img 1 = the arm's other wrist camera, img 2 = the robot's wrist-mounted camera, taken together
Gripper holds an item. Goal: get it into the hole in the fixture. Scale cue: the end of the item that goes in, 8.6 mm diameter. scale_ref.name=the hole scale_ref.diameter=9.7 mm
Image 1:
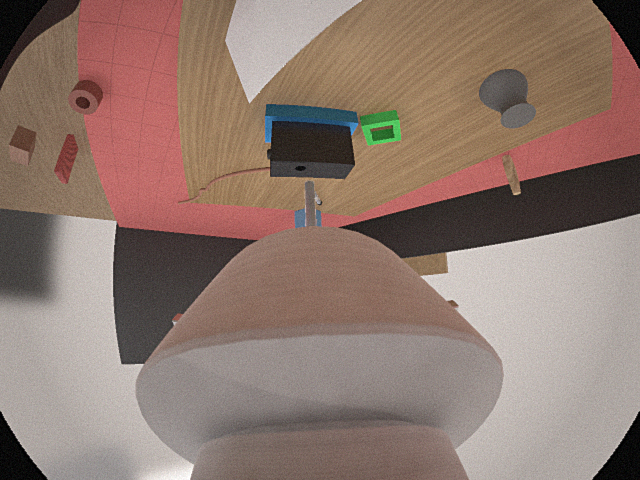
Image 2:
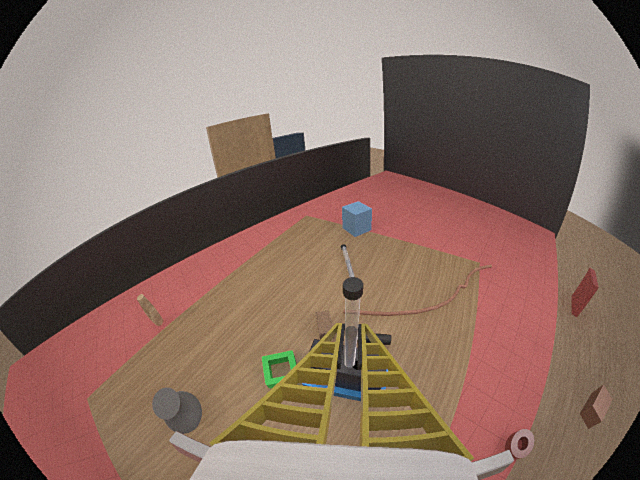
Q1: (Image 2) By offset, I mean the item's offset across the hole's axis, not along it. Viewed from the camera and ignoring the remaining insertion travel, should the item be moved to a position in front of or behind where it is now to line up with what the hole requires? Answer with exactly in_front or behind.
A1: behind
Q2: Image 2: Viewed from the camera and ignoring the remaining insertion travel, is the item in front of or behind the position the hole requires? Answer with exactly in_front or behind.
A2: in_front
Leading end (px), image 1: [309, 181]
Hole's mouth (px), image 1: [300, 168]
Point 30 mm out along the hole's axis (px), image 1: [301, 199]
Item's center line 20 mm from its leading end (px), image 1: [310, 204]
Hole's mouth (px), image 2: [357, 365]
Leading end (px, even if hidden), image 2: [349, 363]
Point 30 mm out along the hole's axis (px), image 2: [359, 350]
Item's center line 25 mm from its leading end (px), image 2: [350, 350]
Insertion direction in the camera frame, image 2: [0.08, 0.82, 0.56]
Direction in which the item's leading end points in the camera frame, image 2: [0.08, 0.82, 0.56]
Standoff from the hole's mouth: 16.4 mm
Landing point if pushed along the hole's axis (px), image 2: [349, 370]
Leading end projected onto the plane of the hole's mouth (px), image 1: [308, 165]
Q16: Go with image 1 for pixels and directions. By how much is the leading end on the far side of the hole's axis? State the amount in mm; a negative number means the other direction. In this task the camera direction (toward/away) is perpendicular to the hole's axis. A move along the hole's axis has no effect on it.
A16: -5.8
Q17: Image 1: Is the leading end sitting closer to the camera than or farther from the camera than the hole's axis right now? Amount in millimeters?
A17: 5.8 mm closer
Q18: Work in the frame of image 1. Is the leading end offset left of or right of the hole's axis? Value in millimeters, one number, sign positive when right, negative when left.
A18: 7.2
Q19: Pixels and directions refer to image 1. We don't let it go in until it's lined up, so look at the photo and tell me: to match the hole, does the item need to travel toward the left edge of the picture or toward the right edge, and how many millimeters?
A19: Toward the left edge, 7.2 mm
